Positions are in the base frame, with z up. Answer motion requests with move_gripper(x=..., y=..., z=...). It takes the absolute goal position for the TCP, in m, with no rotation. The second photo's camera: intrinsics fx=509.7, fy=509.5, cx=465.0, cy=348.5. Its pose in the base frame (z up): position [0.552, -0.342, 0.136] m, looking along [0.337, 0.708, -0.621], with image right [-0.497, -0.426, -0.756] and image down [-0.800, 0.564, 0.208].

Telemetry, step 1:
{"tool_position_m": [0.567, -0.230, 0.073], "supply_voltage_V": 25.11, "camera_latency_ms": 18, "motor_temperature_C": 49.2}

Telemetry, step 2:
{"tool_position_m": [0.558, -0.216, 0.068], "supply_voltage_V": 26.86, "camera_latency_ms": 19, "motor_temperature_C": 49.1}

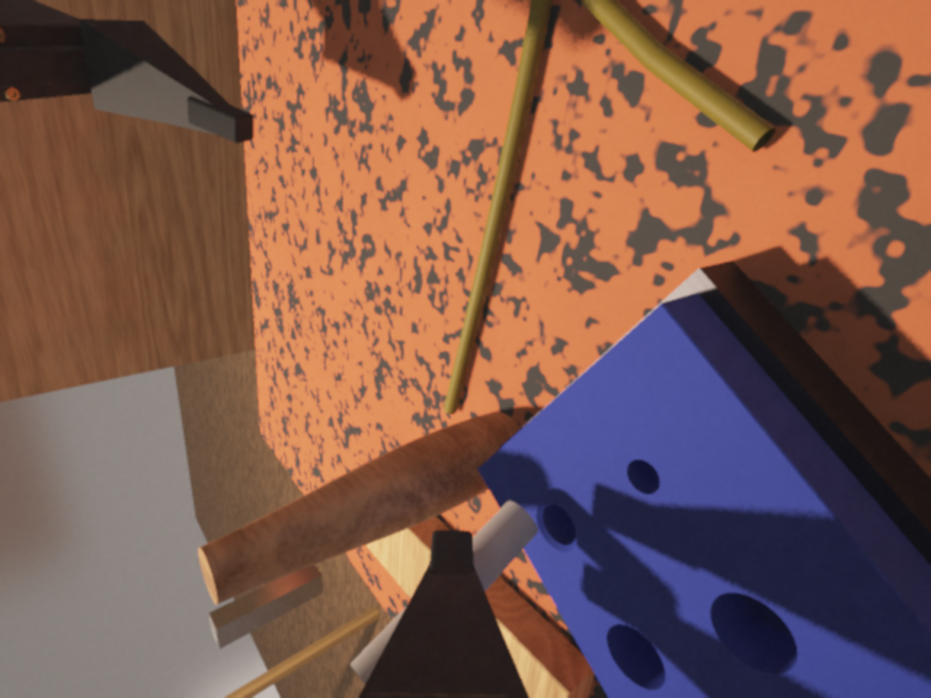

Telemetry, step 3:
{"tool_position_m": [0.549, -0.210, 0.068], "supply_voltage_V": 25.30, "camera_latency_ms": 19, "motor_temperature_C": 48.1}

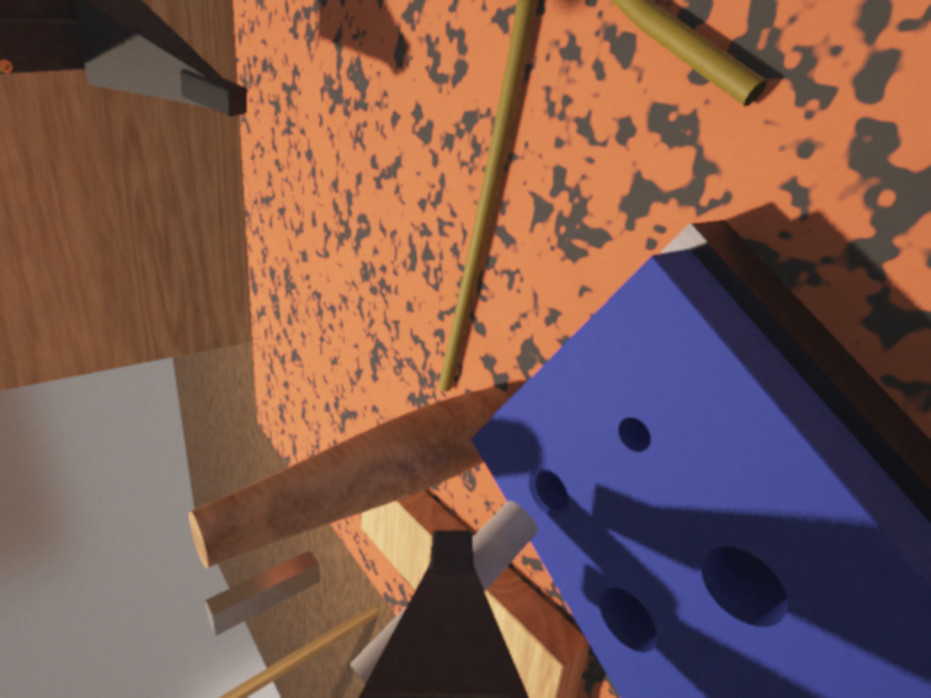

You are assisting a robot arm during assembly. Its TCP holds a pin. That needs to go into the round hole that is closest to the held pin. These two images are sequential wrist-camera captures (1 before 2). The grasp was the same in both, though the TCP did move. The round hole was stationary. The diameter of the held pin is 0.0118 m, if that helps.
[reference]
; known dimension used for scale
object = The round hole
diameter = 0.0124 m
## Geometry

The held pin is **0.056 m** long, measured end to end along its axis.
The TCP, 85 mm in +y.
move_gripper(x=0.549, y=-0.125, z=0.068)
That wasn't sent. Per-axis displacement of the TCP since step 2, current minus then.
[-0.009, 0.006, 0.000]
